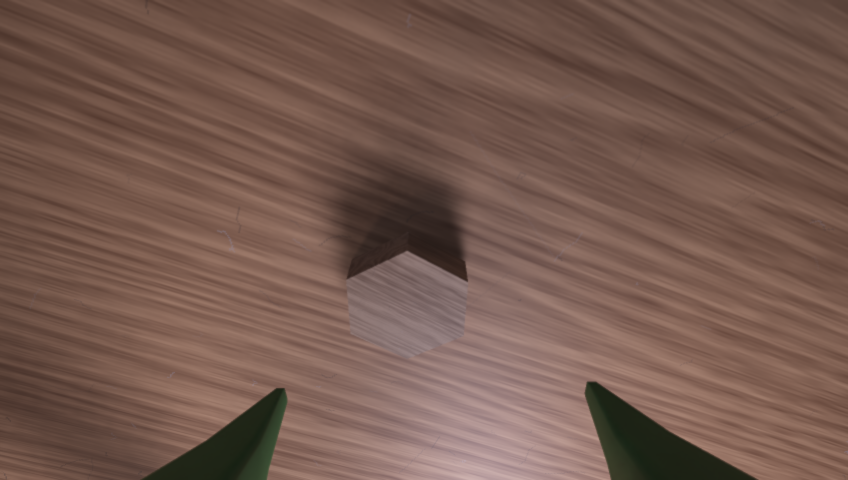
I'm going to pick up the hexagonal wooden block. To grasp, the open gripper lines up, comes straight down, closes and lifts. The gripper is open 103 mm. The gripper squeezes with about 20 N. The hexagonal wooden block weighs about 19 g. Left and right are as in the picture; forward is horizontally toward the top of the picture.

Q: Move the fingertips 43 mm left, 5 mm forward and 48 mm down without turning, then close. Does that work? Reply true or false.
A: false
